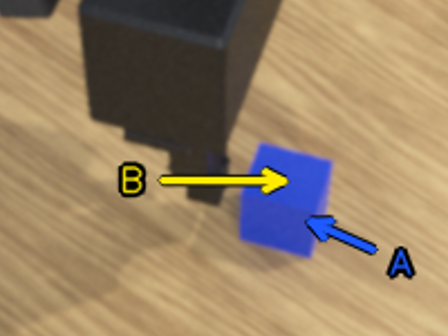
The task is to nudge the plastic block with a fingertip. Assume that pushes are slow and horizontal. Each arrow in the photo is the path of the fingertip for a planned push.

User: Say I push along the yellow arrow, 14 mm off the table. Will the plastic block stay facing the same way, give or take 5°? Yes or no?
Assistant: No
